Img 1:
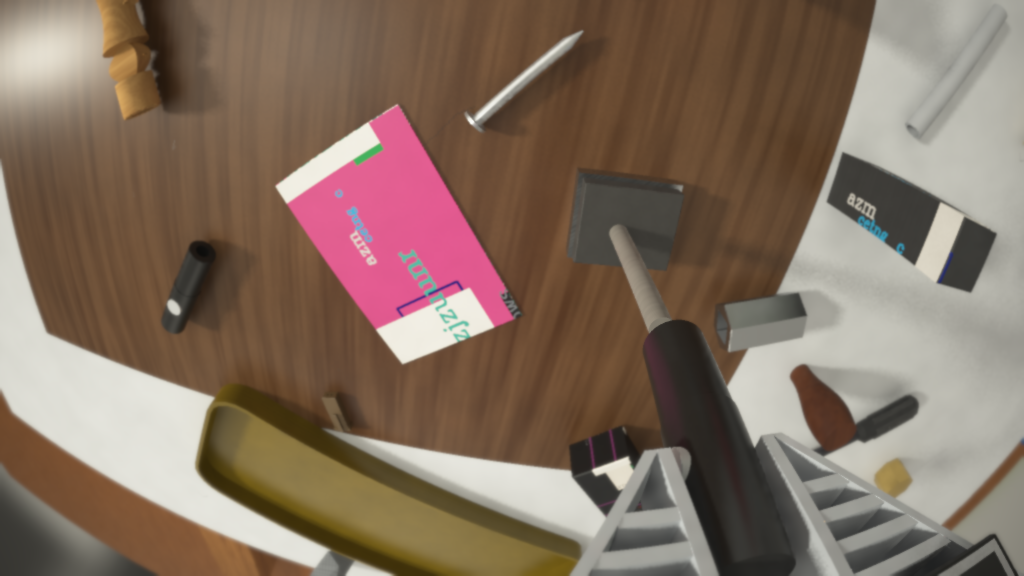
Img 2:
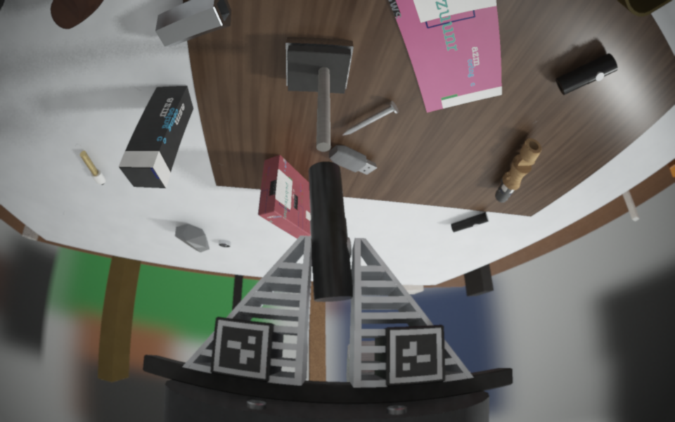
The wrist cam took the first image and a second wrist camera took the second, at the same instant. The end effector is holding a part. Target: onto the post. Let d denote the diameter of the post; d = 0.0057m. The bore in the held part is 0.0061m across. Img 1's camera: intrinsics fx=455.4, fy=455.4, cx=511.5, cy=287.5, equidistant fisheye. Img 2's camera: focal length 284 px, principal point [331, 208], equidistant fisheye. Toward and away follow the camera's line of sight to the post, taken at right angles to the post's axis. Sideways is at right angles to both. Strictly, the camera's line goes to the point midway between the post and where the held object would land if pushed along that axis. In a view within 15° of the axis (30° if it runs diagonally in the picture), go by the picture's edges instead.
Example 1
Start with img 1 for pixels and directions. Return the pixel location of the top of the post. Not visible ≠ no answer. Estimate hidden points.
[661, 328]
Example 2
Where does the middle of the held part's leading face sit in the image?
[673, 346]
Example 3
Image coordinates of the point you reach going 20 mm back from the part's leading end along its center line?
[698, 418]
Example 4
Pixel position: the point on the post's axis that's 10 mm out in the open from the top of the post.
[673, 357]
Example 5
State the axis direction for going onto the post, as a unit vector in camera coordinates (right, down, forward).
[0.02, -0.50, 0.87]
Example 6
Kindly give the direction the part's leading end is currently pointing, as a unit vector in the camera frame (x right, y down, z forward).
[0.08, -0.47, 0.88]
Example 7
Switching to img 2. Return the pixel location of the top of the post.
[323, 147]
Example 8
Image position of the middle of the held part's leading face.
[324, 169]
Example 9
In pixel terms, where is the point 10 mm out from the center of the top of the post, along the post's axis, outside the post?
[323, 167]
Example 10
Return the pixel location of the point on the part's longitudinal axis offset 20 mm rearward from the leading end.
[327, 217]
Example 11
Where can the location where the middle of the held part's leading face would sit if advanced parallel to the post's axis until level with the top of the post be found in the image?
[324, 150]
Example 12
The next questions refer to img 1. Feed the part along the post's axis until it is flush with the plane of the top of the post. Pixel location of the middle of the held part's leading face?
[661, 319]
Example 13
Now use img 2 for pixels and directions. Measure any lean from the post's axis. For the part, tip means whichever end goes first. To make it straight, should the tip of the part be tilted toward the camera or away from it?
The tip should be tilted 1.8° away from the camera.
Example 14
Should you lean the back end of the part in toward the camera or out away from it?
toward
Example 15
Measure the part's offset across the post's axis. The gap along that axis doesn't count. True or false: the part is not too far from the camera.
False
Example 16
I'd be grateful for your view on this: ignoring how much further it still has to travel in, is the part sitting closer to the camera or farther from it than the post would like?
farther
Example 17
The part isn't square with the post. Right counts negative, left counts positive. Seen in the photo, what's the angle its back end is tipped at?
-3.4°
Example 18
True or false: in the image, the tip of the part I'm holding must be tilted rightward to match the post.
True
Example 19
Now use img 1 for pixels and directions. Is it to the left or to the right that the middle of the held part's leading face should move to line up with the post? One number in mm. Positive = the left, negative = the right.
0.8
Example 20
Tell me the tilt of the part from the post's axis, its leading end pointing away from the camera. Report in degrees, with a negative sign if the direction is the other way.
3.2
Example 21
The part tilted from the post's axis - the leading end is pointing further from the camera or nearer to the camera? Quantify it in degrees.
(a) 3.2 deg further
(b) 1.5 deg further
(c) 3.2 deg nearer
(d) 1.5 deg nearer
a
